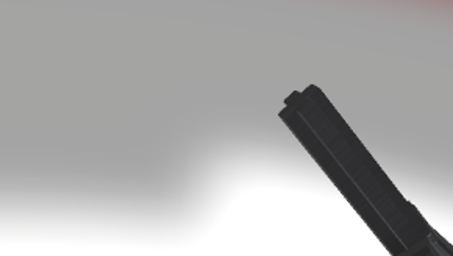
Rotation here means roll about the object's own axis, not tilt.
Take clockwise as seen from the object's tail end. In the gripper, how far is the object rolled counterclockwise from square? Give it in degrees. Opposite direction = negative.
-19
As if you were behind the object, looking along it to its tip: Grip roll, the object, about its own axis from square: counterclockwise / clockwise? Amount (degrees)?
clockwise, 19°
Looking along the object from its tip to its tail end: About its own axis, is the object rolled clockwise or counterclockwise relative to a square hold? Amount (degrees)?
counterclockwise, 19°
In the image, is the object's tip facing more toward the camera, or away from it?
toward
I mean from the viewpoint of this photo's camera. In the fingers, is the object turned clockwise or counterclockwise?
counterclockwise
